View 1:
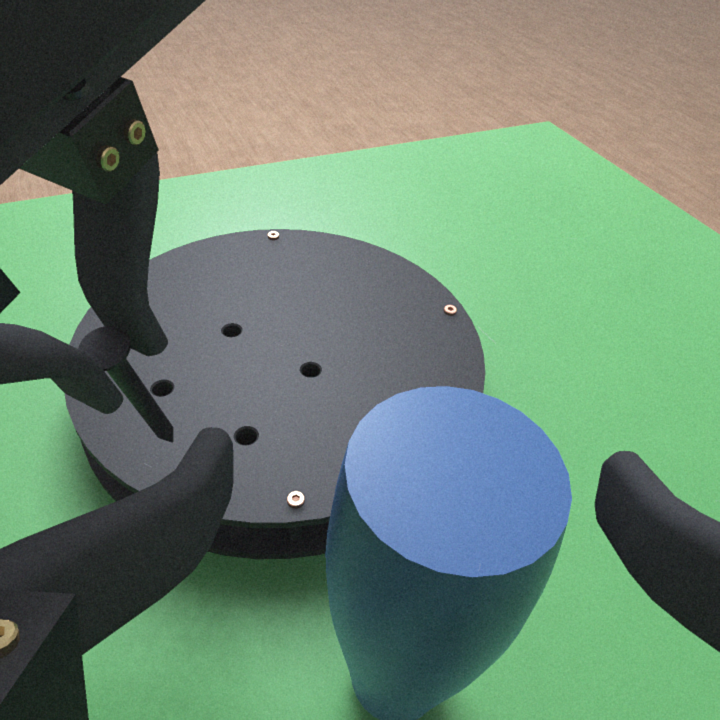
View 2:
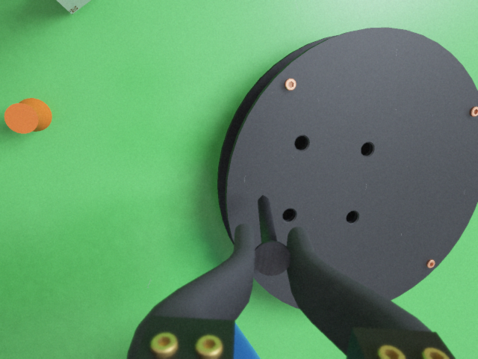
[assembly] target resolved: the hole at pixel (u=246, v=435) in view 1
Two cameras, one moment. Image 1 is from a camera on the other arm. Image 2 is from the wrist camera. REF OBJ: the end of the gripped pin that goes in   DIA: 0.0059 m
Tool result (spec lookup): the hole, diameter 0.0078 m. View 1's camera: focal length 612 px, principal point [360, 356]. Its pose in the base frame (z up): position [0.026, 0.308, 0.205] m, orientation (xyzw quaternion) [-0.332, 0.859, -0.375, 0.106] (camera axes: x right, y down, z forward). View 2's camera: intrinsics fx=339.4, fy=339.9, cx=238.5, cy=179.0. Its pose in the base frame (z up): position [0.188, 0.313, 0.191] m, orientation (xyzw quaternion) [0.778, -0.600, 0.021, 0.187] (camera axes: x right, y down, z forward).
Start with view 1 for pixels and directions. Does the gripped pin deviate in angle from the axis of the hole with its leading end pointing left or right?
Right

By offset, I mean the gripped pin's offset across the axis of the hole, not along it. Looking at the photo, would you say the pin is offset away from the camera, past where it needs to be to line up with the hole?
No

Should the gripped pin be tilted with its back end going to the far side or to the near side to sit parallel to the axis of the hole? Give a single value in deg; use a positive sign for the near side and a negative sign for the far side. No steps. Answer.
-13

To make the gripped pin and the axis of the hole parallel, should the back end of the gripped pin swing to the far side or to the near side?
Far side

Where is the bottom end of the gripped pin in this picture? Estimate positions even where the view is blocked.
[172, 441]

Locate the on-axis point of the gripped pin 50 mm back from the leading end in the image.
[120, 369]

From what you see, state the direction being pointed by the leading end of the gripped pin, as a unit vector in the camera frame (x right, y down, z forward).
[0.02, 0.51, 0.86]

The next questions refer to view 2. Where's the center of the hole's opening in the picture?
[289, 215]

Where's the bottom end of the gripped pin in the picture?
[262, 195]

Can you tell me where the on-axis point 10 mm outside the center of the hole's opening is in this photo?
[296, 222]

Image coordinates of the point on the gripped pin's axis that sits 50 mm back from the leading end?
[269, 242]

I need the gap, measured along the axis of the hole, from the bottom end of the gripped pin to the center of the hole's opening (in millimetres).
9 mm

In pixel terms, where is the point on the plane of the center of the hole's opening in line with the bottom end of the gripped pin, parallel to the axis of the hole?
[257, 190]

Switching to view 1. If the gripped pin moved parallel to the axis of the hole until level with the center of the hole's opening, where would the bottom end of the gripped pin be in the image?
[176, 457]

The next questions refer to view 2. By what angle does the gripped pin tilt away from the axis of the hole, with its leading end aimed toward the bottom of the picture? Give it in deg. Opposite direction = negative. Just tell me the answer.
-2
